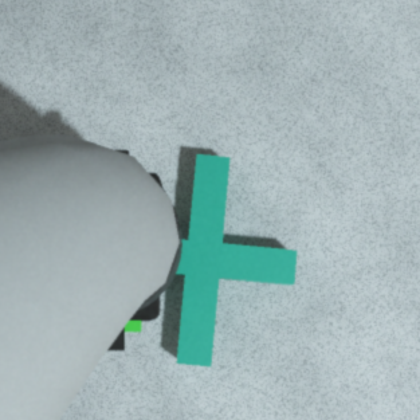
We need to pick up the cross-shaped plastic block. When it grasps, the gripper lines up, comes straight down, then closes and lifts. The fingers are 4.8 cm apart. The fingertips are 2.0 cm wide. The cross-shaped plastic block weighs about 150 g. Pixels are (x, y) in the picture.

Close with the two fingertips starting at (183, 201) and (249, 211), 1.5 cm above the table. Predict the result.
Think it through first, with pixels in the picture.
Way in: clear.
The fingers overlap it by 1.3 cm from their tips.
Width at the pads: 2.3 cm
Once gripped, the pads press on it head-on.
Weight: about 150 g
Center of mass: (203, 260), 3.9 cm horizontally from the middle of where it's gripped
The pads can hold that.
Answer: It's held firmly, and lifts cleanly.
